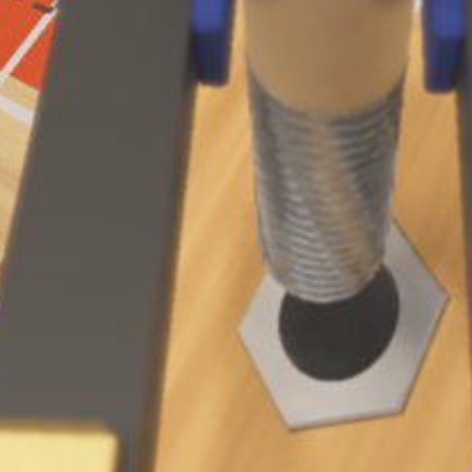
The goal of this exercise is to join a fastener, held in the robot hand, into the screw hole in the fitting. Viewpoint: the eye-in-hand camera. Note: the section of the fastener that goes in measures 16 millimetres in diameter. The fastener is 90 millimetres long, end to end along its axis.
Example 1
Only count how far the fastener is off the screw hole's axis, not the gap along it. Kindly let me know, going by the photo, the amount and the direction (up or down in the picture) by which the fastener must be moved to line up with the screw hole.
Down, 4.0 mm
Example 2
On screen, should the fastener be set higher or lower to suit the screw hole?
lower
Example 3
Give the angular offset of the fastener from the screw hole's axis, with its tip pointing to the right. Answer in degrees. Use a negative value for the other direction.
-21
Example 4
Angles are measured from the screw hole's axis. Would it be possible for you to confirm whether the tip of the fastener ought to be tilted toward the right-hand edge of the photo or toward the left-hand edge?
It ought to be tilted toward the right-hand edge.
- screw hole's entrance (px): (338, 312)
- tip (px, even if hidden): (322, 237)
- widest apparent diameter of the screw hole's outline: 138 px
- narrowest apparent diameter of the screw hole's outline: 117 px
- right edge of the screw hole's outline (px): (399, 302)
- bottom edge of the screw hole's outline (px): (339, 381)
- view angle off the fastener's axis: 23 degrees
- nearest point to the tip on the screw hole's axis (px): (304, 273)
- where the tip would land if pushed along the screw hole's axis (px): (354, 277)
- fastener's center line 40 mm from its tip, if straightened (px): (180, 66)
